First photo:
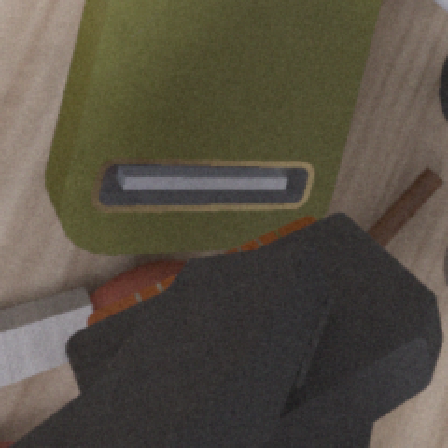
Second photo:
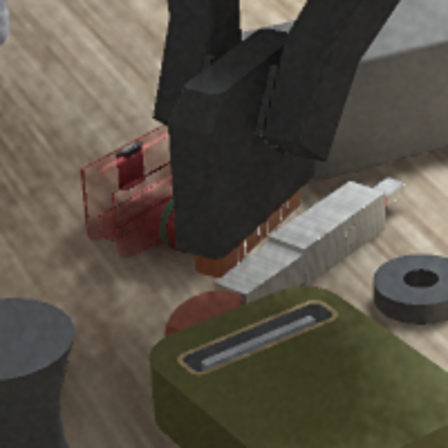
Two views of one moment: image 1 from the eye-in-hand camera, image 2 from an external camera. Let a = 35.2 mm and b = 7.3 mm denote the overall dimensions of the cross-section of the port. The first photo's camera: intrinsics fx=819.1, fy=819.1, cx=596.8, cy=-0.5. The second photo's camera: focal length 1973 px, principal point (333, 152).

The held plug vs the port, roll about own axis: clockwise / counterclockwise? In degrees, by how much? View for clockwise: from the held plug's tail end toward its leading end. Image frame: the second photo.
Counterclockwise, 26°
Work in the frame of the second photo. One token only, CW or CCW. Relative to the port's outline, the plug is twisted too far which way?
CCW
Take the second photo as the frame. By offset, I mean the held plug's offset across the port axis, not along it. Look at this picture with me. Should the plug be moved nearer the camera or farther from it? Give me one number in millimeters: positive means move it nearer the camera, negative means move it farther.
+8.7 mm
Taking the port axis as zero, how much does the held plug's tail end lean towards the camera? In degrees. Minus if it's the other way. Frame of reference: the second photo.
0
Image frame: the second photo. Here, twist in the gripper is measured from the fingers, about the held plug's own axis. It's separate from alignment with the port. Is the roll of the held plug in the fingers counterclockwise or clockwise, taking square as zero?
Clockwise
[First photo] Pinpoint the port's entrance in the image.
(212, 185)
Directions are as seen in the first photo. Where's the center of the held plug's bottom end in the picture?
(213, 277)
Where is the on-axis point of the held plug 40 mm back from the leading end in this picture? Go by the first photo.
(314, 421)
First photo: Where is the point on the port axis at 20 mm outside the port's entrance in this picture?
(250, 231)
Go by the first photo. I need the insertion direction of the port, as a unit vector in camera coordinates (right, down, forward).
[-0.65, -0.21, 0.73]
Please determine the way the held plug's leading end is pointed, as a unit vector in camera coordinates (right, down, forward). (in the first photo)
[-0.65, -0.20, 0.73]
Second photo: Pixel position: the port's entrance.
(259, 336)
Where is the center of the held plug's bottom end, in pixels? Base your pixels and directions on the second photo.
(249, 236)
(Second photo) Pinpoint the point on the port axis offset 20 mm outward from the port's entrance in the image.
(254, 255)
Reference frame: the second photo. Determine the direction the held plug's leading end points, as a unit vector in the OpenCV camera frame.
[0.02, 0.88, 0.48]
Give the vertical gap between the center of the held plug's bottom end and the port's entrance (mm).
19.5 mm
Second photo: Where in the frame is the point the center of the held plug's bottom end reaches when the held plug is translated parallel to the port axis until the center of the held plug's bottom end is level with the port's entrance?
(253, 314)
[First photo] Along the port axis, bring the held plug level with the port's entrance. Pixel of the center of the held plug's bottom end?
(178, 227)
